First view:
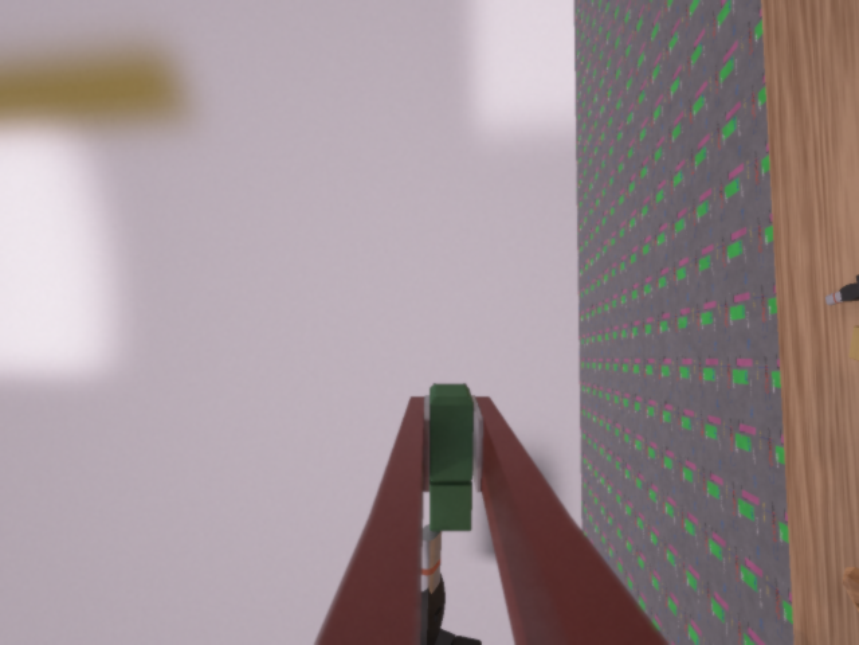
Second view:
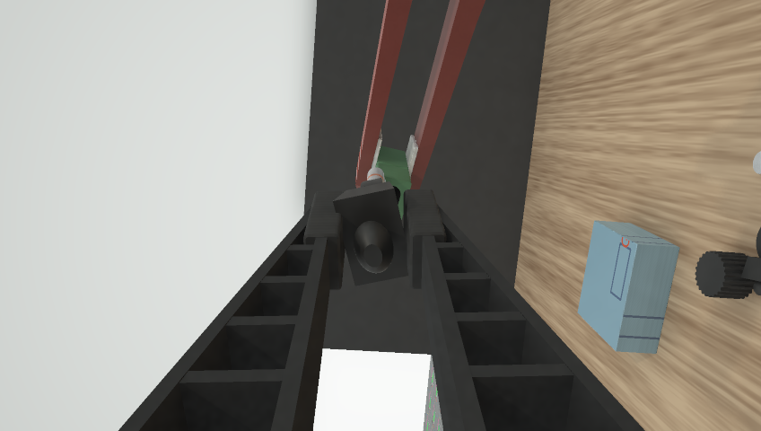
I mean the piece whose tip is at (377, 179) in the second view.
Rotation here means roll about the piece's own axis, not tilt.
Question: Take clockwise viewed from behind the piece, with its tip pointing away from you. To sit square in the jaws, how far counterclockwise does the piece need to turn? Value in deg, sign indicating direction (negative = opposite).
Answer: -12
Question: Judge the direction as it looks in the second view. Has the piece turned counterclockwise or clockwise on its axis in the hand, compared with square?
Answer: counterclockwise
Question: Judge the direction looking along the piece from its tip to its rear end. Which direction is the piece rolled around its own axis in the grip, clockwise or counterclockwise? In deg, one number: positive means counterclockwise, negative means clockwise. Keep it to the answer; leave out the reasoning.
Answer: -12
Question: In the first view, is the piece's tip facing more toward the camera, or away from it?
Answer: toward
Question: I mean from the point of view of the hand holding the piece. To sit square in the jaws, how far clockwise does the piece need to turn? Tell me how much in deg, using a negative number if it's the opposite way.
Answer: +12
